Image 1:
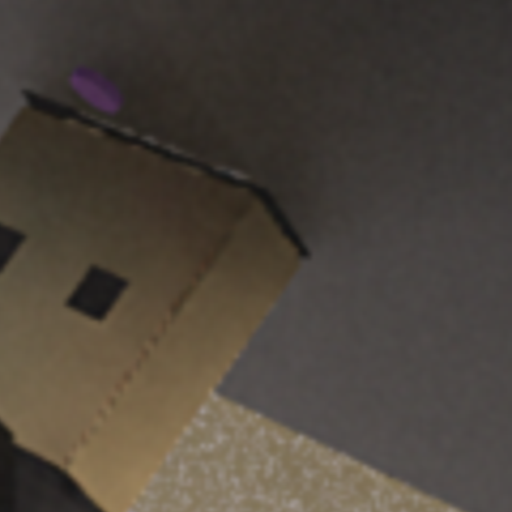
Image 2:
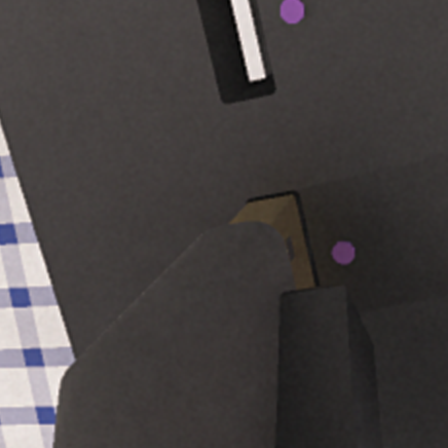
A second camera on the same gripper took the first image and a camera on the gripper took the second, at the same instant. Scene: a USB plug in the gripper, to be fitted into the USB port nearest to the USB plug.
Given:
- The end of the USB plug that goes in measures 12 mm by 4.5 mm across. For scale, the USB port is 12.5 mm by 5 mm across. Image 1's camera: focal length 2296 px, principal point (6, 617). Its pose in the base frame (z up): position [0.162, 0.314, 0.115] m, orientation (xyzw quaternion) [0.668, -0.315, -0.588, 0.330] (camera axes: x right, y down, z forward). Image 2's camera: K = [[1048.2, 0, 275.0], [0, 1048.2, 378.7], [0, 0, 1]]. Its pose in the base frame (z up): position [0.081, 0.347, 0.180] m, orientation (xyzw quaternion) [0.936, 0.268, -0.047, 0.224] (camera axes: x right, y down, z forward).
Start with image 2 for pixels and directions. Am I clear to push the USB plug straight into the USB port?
Yes. It's lined up and straight, so push it straight in.
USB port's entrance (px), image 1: (162, 172)
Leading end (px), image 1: (162, 178)
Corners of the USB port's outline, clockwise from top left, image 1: (16, 86), (263, 182), (316, 262), (75, 163)
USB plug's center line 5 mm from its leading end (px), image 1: (84, 287)
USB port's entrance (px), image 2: (287, 261)
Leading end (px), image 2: (285, 262)
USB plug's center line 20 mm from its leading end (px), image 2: (230, 343)
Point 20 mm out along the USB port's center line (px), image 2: (232, 341)
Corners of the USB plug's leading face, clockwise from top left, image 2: (246, 202), (294, 193), (323, 320), (276, 327)
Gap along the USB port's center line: 0.2 mm
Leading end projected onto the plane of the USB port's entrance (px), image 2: (285, 262)
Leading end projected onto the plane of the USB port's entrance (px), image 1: (165, 174)
